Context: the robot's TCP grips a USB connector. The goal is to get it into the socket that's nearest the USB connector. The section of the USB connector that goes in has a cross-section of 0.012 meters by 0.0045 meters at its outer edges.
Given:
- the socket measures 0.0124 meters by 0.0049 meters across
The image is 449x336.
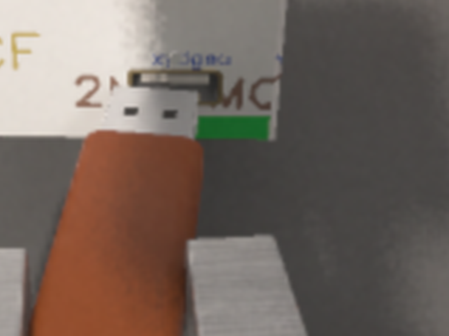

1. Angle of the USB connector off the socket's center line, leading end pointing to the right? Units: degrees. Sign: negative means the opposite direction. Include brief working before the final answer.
Leading end at (155, 100)
30 mm back along its center line: (121, 260)
If it were straight, that would be at (153, 264)
The difference has a component of 31.7 px to the left
At about 8.82 px/mm, that's 31.7 / 8.82 = 3.6 mm
Its tail end leans asin(3.6 / 30) = 7° that way, so its leading end points to the right
So: +7
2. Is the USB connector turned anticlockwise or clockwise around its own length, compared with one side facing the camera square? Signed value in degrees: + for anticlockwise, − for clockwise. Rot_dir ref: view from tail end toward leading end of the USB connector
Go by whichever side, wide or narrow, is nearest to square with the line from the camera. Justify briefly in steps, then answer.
Across its leading end, its midline runs from (113, 97) to (198, 103)
Square to the camera, that would run from (114, 91) to (197, 109)
So it's rolled about 10° anticlockwise
So: +10
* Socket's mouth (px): (174, 87)
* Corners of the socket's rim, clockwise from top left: (131, 72), (219, 73), (217, 101), (131, 100)
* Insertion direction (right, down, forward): [0.03, -0.49, 0.87]
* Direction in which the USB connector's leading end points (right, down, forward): [0.15, -0.47, 0.87]
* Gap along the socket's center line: 3.1 mm
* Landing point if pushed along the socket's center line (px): (155, 87)
